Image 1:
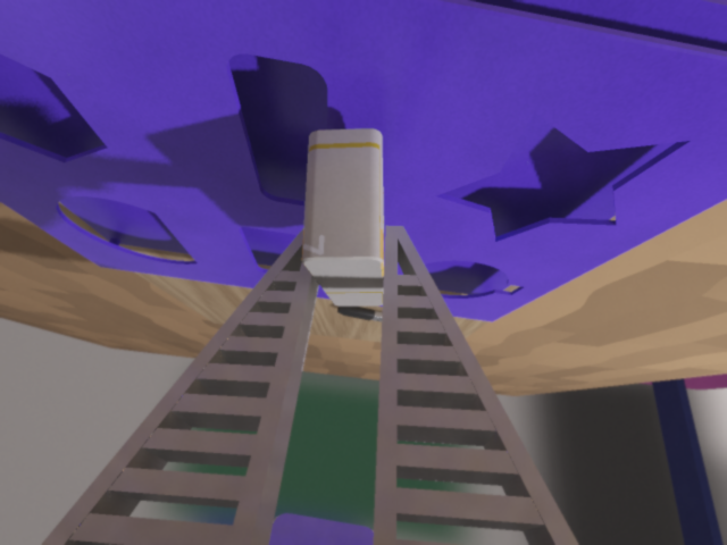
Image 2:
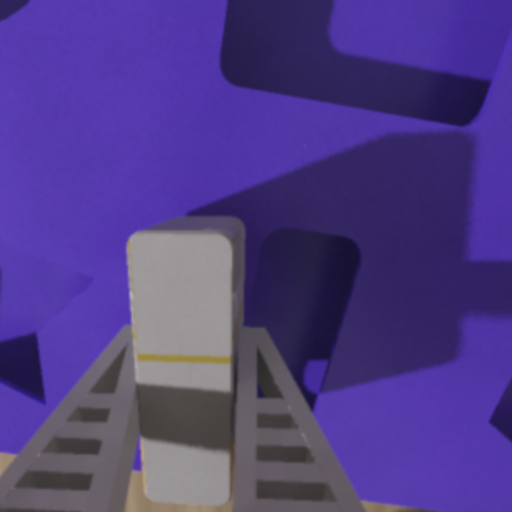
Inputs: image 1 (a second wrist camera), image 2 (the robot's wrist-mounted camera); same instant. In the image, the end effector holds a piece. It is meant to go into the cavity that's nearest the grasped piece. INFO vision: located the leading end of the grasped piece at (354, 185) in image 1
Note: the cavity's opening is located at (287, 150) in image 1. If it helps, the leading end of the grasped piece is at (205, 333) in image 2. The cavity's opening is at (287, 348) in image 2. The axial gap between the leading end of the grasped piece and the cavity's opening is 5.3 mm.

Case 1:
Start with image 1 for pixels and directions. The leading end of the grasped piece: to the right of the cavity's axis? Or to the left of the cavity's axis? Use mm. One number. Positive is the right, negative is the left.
+19

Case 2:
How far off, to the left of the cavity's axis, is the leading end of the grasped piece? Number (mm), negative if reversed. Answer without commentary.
-19

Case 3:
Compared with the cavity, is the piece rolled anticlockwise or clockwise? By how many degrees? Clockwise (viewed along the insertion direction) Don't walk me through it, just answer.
9.7° anticlockwise

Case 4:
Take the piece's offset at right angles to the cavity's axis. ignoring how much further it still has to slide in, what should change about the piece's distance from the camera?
make it closer

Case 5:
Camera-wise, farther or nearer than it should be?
Farther

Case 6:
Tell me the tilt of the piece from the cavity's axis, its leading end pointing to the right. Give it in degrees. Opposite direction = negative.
-7.2

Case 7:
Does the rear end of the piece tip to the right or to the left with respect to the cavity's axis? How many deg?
7.2° right

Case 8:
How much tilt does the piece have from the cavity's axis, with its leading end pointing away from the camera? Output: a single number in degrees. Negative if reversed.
-4.8

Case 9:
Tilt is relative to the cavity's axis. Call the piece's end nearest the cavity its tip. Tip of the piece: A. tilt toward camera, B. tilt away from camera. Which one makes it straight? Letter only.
B
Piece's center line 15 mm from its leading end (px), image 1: (353, 239)
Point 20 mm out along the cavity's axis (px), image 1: (270, 217)
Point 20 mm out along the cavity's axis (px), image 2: (300, 394)
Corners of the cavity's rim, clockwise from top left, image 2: (265, 223), (368, 240), (304, 446), (222, 435)
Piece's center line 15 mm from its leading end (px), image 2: (195, 357)
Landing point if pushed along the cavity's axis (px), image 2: (206, 323)
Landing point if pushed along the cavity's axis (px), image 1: (356, 169)
